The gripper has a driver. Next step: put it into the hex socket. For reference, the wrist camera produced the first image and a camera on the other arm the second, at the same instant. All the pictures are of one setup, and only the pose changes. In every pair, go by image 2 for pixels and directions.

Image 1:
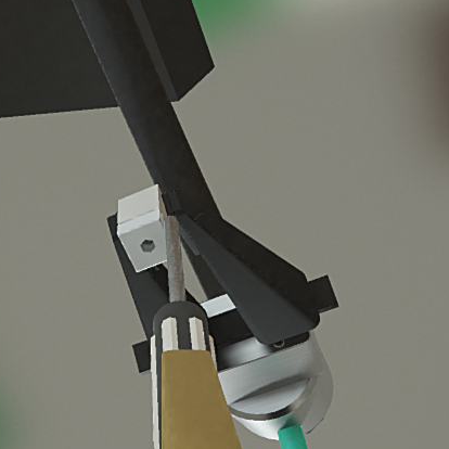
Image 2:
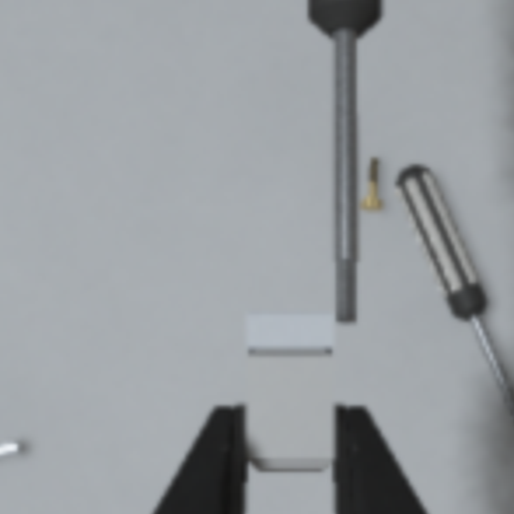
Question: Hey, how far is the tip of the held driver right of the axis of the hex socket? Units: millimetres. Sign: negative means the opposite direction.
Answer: 9.0
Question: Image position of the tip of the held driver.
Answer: [346, 322]
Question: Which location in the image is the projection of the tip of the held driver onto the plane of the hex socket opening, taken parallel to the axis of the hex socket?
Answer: [346, 323]
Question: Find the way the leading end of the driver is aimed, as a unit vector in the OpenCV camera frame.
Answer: [0.00, 1.00, -0.10]

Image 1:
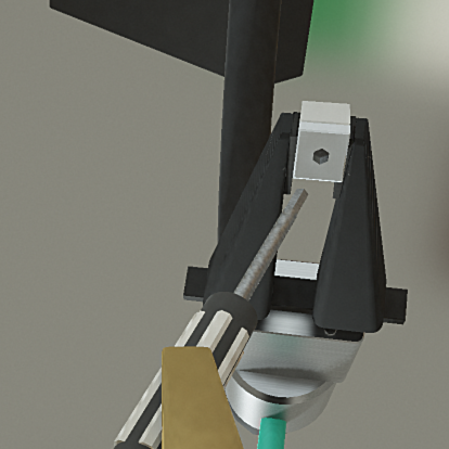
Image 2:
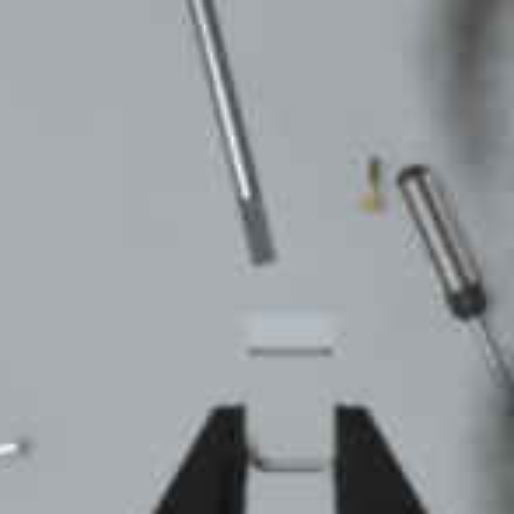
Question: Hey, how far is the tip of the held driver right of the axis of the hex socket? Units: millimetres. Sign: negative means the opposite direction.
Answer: -3.8
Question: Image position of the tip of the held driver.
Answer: [265, 263]
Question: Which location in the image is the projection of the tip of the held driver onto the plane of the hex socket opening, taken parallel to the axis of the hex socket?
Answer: [265, 309]
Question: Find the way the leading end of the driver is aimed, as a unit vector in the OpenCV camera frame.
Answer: [0.24, 0.97, 0.06]

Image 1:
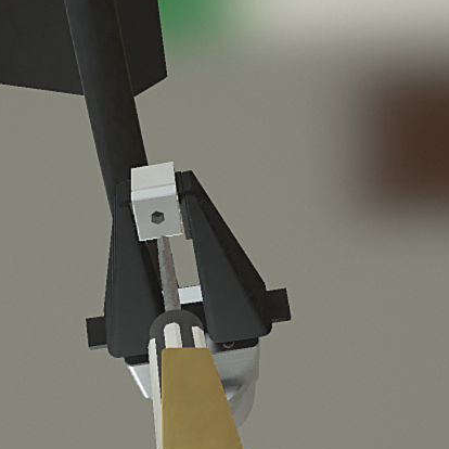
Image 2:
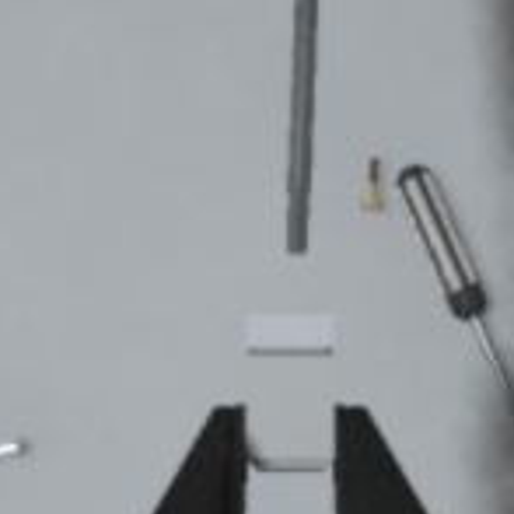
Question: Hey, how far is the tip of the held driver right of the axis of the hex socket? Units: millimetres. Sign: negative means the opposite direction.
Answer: 1.0
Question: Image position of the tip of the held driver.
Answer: [296, 252]
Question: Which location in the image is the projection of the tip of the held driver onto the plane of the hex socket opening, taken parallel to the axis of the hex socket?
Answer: [296, 315]
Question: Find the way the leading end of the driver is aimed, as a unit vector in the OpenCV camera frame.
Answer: [-0.04, 0.99, -0.16]

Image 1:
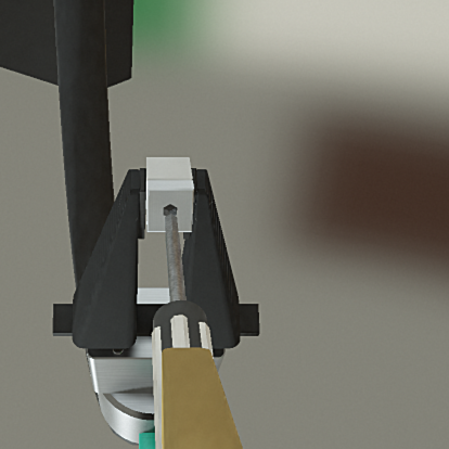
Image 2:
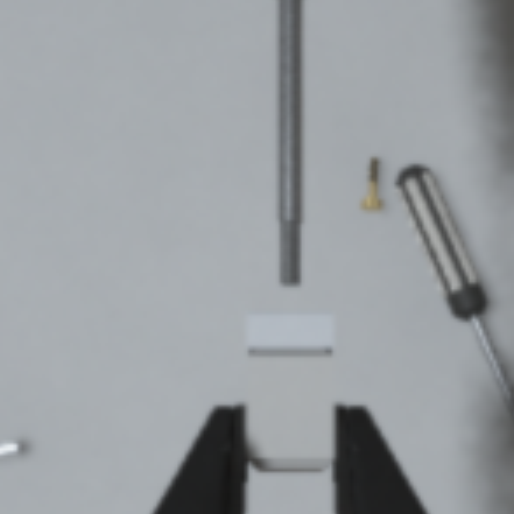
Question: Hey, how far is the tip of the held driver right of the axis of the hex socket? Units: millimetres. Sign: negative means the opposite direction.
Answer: 0.0
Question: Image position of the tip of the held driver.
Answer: [290, 285]
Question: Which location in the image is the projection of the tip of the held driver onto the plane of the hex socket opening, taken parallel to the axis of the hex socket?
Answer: [290, 318]
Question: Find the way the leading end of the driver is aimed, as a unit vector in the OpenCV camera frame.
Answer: [0.00, 1.00, -0.09]
